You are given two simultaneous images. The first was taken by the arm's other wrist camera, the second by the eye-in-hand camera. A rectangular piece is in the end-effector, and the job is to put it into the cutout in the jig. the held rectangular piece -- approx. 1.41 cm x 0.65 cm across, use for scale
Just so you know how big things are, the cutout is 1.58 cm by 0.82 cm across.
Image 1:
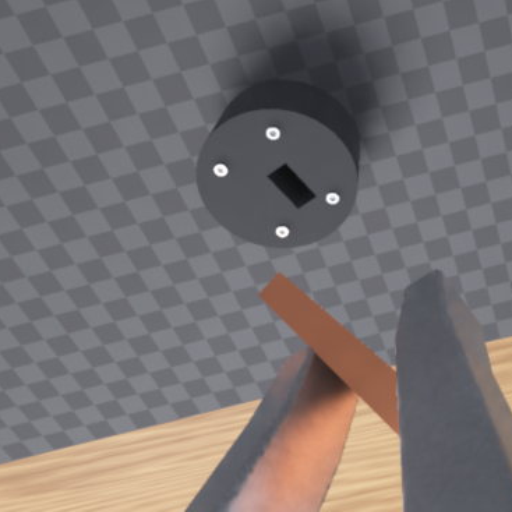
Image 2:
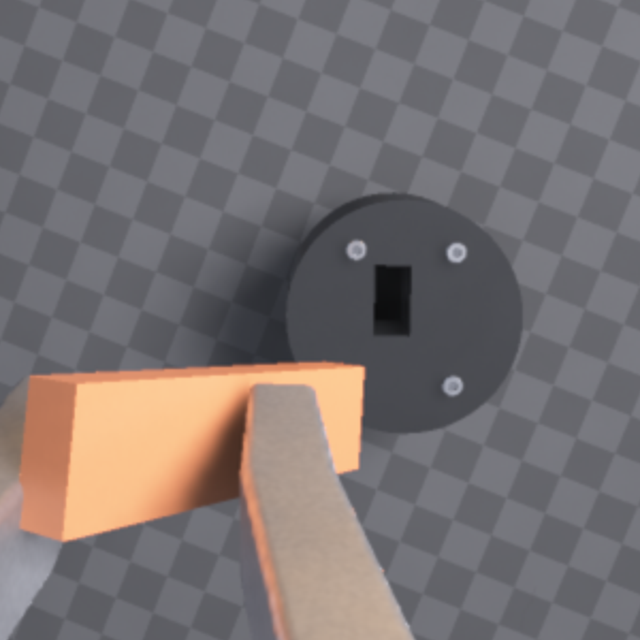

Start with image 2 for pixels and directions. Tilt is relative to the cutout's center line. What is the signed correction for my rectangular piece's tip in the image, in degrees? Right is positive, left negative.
-32°
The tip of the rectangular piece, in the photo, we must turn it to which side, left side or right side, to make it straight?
left
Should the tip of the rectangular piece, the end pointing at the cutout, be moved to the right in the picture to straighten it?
No
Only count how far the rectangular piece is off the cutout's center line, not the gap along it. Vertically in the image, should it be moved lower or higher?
Higher
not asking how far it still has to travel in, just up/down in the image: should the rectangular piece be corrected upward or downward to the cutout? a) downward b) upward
b
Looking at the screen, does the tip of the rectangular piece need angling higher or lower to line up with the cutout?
Higher
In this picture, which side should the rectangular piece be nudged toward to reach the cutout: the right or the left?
It should be nudged toward the right.
